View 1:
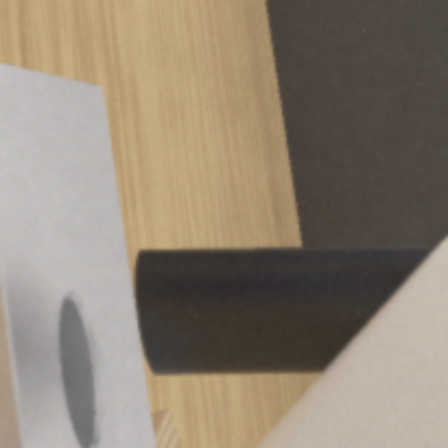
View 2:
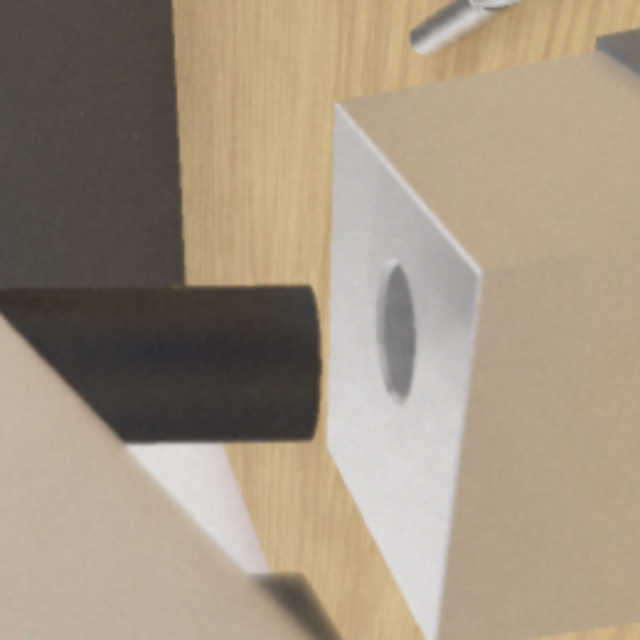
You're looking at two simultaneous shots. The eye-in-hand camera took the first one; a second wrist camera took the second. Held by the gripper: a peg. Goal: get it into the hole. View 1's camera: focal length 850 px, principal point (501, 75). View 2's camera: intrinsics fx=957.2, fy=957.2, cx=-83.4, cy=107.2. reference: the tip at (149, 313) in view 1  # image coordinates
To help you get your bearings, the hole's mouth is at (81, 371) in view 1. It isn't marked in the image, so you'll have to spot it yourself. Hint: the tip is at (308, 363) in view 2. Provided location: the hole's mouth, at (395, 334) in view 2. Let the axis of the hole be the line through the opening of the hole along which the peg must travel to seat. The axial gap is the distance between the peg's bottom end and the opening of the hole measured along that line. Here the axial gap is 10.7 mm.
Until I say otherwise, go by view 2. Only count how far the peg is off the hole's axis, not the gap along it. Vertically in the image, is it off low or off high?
Low

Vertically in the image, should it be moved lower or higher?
Higher

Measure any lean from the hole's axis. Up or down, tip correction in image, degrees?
Up 9°

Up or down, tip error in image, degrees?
Down 9°

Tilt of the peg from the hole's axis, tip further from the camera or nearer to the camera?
Further

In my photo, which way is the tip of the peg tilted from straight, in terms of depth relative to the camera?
Away from the camera

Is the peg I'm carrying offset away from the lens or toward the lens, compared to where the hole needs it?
It's offset away from the lens.

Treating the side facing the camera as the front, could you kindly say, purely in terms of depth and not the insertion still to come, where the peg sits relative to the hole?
Behind it

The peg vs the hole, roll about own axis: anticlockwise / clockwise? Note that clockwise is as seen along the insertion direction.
Anticlockwise

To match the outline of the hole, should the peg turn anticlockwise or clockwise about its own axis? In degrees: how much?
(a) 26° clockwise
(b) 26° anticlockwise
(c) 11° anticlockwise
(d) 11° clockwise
a
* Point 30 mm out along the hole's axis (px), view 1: (264, 333)
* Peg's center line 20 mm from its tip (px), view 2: (173, 365)
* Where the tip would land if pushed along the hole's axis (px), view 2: (382, 350)
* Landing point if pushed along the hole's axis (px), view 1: (86, 326)

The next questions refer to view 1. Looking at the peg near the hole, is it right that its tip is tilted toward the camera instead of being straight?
Yes

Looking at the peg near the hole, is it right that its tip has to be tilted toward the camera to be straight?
No

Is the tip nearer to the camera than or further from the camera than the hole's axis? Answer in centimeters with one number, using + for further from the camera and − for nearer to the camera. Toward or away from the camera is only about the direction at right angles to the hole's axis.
0.28

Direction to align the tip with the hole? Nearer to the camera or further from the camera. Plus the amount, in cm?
0.28 cm nearer
